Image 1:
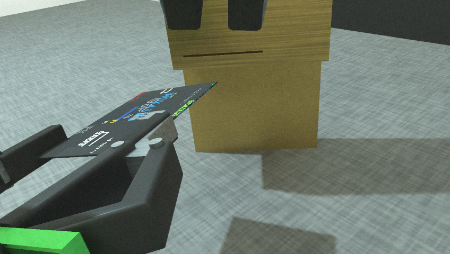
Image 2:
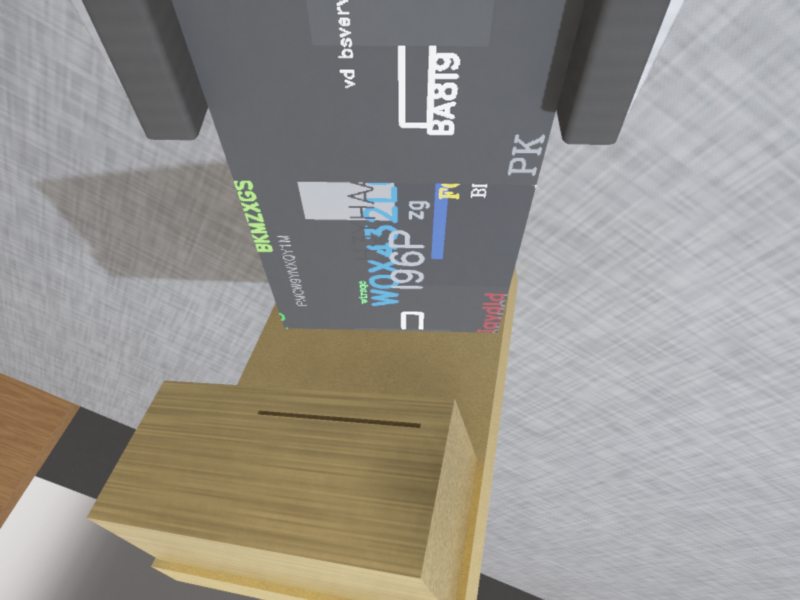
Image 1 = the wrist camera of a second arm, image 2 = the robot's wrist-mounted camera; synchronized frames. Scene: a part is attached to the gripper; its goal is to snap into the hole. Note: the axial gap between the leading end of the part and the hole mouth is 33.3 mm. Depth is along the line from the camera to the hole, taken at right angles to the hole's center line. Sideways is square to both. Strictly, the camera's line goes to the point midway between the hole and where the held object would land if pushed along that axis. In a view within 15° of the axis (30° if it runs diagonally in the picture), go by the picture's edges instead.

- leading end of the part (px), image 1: (178, 87)
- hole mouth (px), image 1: (222, 53)
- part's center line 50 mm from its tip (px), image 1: (131, 120)
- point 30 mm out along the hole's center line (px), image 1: (218, 69)
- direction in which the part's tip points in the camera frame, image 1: [0.35, -0.42, 0.84]
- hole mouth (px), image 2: (334, 418)
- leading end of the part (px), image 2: (390, 329)
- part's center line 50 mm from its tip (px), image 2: (384, 185)
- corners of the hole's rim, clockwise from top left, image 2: (261, 410), (418, 423), (417, 427), (259, 414)
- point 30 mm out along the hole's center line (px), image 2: (295, 361)
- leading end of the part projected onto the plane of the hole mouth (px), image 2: (421, 398)
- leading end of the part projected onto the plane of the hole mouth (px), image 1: (187, 68)
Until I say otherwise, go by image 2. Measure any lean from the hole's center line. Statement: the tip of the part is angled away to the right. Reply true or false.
false
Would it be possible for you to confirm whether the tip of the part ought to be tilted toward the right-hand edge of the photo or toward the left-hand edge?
It ought to be tilted toward the right-hand edge.
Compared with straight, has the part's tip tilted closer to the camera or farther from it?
Farther from the camera.
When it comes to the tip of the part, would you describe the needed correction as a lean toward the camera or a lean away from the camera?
Toward
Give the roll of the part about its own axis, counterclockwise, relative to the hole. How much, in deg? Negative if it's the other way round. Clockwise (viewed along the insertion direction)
11
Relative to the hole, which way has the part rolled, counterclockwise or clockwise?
counterclockwise
